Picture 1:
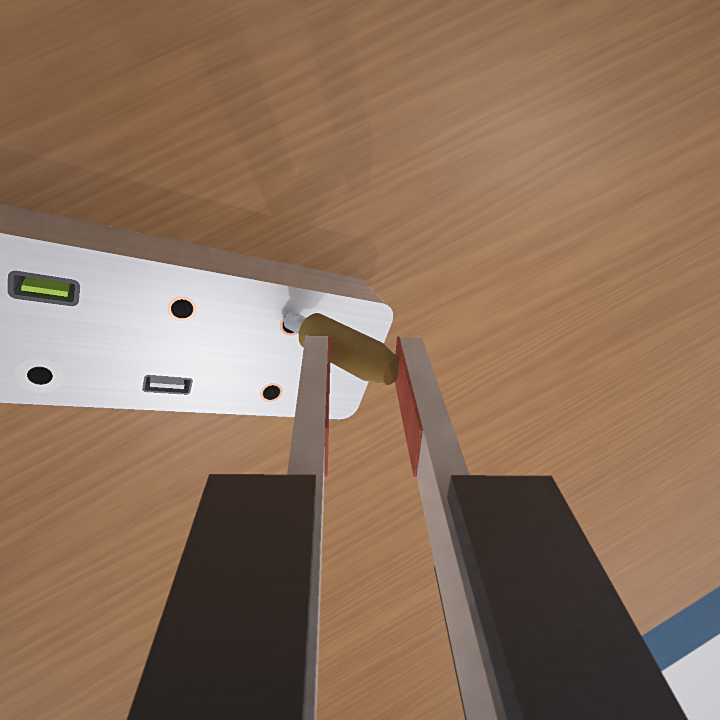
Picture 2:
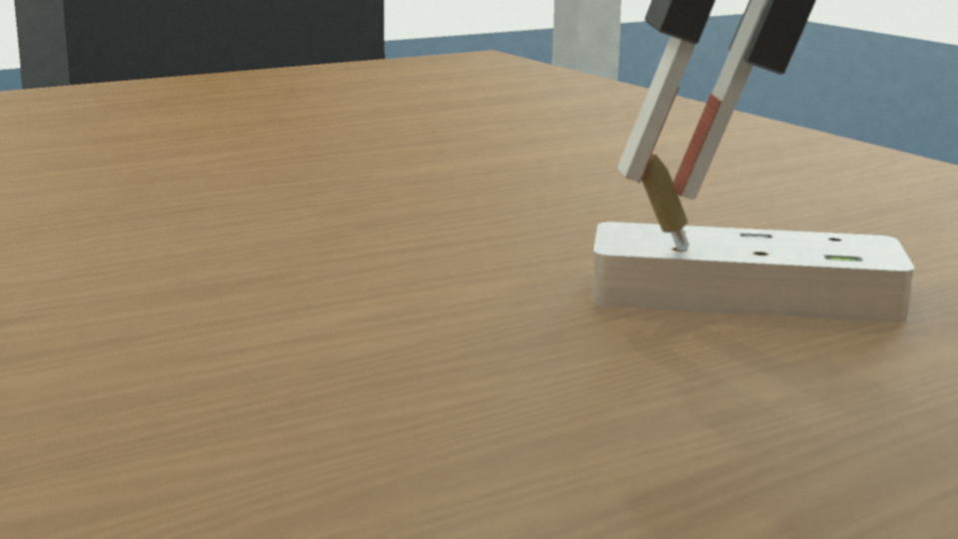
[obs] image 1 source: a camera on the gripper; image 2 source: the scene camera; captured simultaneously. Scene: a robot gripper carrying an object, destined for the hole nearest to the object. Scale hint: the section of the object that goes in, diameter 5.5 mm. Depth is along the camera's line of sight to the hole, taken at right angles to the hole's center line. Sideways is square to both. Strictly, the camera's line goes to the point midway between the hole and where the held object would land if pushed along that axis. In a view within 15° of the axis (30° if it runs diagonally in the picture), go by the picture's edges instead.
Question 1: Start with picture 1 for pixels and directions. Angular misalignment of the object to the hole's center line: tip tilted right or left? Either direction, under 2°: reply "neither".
Left

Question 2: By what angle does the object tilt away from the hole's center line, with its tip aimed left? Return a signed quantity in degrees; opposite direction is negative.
+24

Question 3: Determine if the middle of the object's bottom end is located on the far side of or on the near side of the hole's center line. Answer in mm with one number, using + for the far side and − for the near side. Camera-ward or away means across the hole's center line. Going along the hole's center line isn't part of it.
-2.8

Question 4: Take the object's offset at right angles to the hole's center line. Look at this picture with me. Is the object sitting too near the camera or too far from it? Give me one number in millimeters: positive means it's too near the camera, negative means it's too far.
+2.8 mm

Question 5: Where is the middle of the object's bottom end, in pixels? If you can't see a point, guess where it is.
(289, 319)

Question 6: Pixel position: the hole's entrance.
(291, 324)

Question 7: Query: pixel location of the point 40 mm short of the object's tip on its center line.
(388, 369)

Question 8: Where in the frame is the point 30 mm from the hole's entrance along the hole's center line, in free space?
(320, 377)

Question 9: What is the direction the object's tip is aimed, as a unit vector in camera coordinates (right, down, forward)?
[-0.72, -0.37, 0.59]

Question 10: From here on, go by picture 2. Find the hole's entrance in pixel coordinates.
(679, 249)

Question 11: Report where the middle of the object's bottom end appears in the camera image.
(683, 248)

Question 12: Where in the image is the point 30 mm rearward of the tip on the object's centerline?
(658, 184)

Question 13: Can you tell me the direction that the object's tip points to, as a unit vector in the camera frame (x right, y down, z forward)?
[0.39, 0.83, 0.39]

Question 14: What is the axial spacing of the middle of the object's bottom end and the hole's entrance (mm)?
1.1 mm

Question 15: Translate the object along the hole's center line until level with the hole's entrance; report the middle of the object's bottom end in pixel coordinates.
(683, 251)

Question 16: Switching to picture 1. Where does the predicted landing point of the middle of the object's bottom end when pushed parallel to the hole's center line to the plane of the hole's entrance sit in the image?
(288, 317)

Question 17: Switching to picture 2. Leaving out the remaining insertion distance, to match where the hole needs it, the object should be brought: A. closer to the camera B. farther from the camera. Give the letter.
B

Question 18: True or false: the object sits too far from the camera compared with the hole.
False
